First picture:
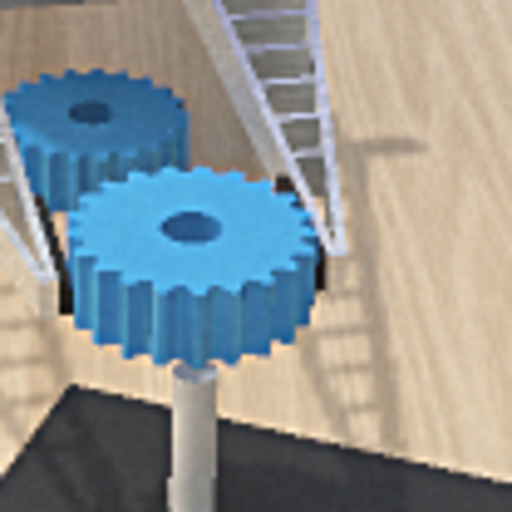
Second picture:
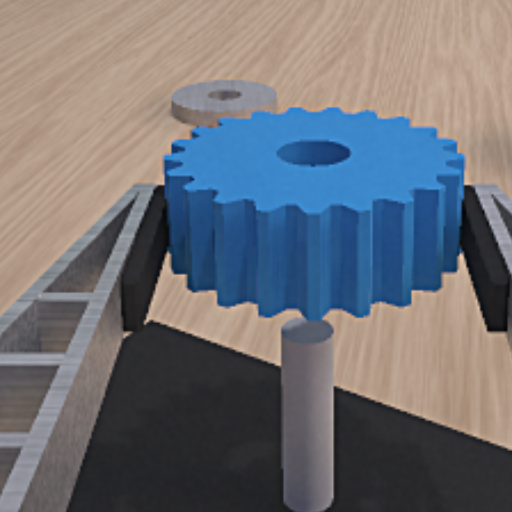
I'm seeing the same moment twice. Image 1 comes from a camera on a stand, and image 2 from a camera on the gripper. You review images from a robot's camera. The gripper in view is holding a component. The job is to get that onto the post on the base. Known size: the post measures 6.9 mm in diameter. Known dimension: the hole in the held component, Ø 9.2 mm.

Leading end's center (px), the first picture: (190, 301)
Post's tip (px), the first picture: (195, 370)
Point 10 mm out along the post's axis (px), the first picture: (196, 314)
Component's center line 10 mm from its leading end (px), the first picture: (191, 243)
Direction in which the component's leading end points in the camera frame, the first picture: [-0.05, 0.80, 0.60]
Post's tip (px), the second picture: (307, 330)
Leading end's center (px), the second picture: (314, 246)
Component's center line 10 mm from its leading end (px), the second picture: (313, 172)
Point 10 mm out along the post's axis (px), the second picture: (306, 260)
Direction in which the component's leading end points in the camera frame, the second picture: [0.01, 0.96, 0.27]
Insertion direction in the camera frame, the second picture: [0.01, 0.96, 0.27]
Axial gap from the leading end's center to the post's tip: 12.2 mm
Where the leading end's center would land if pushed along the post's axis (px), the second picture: (314, 331)
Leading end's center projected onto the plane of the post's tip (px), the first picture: (188, 369)
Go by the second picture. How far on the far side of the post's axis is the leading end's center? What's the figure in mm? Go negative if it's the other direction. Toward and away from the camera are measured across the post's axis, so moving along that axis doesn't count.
-0.4
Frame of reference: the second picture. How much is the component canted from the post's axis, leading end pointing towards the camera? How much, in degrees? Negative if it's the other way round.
0
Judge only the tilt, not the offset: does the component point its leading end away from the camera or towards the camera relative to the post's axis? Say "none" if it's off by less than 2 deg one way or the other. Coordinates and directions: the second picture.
none
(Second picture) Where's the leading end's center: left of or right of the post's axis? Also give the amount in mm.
Right, 1.0 mm
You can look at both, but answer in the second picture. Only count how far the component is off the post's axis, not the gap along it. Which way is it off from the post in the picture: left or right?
Right
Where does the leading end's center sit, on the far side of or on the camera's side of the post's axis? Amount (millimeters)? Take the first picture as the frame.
Far side, 0.1 mm
